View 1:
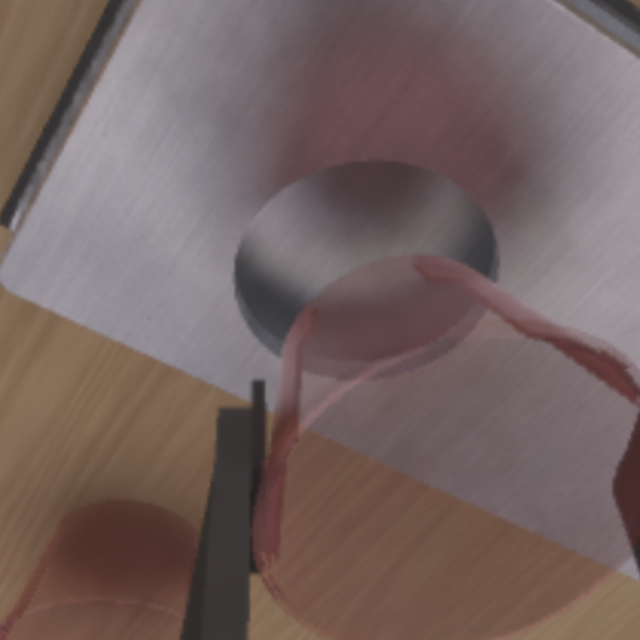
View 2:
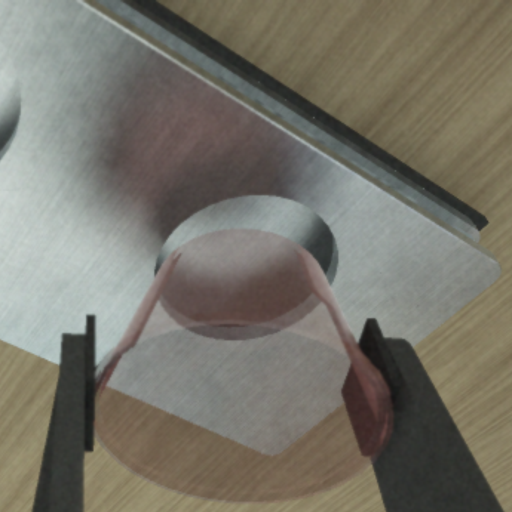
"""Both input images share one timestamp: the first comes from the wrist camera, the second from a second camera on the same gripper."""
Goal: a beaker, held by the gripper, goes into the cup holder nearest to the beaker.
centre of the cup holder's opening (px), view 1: (365, 279)
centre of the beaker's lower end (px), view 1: (395, 359)
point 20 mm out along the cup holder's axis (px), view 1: (374, 353)
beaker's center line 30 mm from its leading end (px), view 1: (449, 477)
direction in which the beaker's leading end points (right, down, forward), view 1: [-0.14, -0.61, 0.78]
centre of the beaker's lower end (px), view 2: (238, 294)
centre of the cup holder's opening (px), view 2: (244, 273)
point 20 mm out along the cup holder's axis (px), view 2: (257, 326)
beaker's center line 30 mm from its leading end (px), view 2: (233, 396)
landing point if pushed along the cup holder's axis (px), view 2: (230, 256)
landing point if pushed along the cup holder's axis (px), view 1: (388, 304)

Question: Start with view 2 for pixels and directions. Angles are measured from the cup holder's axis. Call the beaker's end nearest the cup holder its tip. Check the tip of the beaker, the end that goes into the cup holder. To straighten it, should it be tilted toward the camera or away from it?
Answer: Away from it

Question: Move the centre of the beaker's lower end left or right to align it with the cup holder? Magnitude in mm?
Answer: right, 3 mm

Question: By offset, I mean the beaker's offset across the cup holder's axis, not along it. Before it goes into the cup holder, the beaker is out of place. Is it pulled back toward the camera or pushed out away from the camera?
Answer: Pulled back

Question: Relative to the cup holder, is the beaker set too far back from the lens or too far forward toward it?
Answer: Too far forward toward the lens, 6 mm.

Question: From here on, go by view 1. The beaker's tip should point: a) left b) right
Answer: b
